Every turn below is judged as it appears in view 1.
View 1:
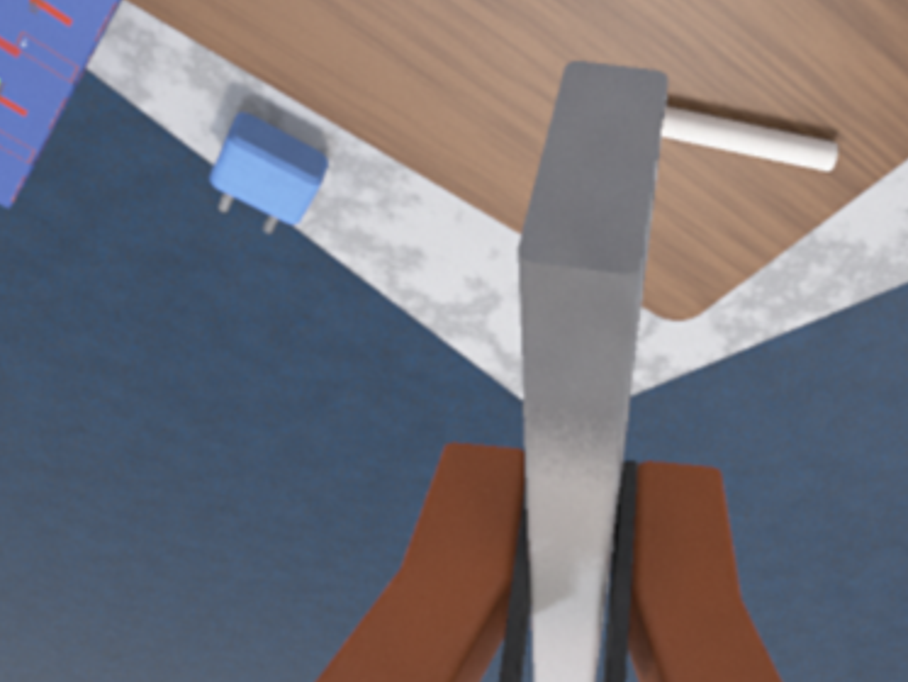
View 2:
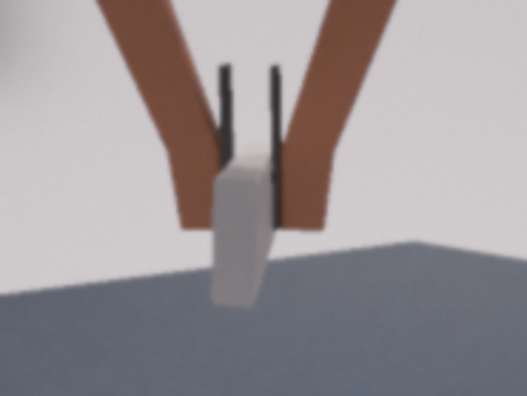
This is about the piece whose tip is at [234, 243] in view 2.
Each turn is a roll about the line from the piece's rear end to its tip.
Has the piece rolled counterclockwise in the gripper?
no
